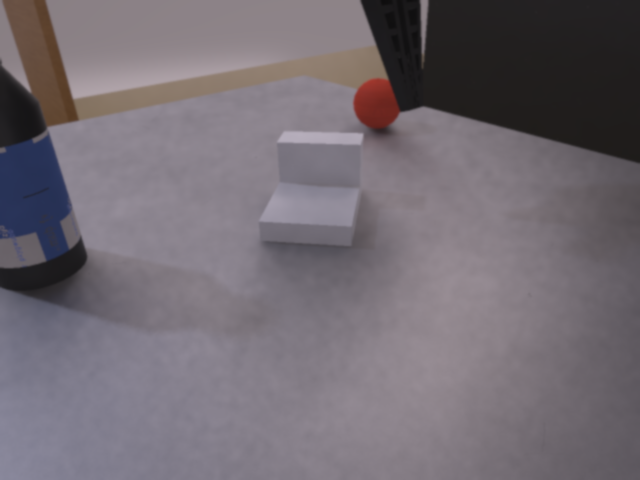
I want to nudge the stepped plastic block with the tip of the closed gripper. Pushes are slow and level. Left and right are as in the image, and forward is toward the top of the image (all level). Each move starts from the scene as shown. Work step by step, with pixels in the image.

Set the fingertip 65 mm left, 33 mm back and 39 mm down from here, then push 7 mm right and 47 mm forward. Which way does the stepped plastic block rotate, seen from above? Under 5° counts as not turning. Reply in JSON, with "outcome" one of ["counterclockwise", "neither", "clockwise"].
Center of mass: [317, 185]
Path: [309, 190] to [320, 162]
The line of the push goes through the center of mass.
That leaves almost no lever to turn it.
Answer: {"outcome": "neither"}

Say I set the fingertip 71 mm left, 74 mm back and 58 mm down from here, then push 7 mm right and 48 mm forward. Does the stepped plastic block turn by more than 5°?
Center of mass: [317, 185]
Path: [298, 253] to [312, 213]
The line of the push goes through the center of mass.
That leaves almost no lever to turn it.
Answer: No.

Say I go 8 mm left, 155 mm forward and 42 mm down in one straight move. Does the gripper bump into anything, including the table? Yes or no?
Path of the gripper's tip: [412, 109] to [373, 107]
Height above the table: 65 mm to 22 mm
After 141 mm, a finger hits the ball at [378, 101].
Answer: Yes

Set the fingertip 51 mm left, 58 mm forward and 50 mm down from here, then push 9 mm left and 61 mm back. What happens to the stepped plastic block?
Center of mass: [317, 185]
Path: [330, 153] to [317, 186]
The line of the push goes through the center of mass.
That leaves almost no lever to turn it.
Answer: It slides along with almost no turn.

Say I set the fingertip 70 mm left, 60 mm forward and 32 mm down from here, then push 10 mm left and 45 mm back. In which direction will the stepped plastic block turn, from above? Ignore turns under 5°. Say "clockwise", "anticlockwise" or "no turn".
Center of mass: [317, 185]
Path: [304, 131] to [288, 153]
Looking along the push, its line passes 23 mm right of the center of mass.
Pushing on the right turns it counterclockwise.
Answer: anticlockwise
